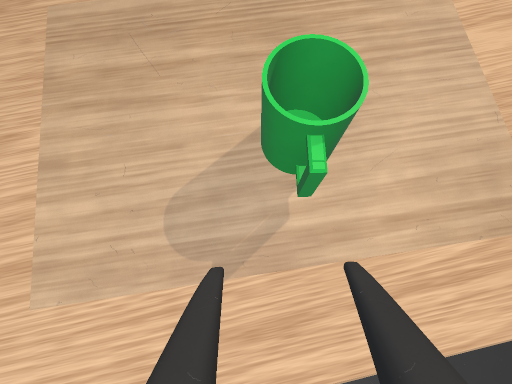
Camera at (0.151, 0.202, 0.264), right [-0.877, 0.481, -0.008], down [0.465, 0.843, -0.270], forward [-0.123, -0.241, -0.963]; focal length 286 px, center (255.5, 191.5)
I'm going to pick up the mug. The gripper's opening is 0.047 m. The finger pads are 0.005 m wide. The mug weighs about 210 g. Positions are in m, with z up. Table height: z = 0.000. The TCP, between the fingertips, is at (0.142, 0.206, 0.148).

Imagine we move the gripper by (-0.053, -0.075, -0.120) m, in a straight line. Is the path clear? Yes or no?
No

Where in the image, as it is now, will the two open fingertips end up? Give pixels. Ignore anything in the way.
(254, 163) and (307, 161)

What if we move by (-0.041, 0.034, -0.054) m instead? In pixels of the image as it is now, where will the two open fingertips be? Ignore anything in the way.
(327, 288) and (410, 285)

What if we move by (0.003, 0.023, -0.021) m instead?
(246, 321) and (352, 316)

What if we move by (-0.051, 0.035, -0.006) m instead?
(377, 287) and (492, 282)

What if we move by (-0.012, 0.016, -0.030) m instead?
(267, 288) and (365, 284)

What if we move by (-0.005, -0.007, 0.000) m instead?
(226, 248) and (343, 243)

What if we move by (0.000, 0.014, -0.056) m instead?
(246, 294) and (329, 290)

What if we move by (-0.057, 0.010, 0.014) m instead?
(373, 215) and (503, 210)

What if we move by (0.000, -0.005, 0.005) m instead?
(216, 258) and (340, 253)
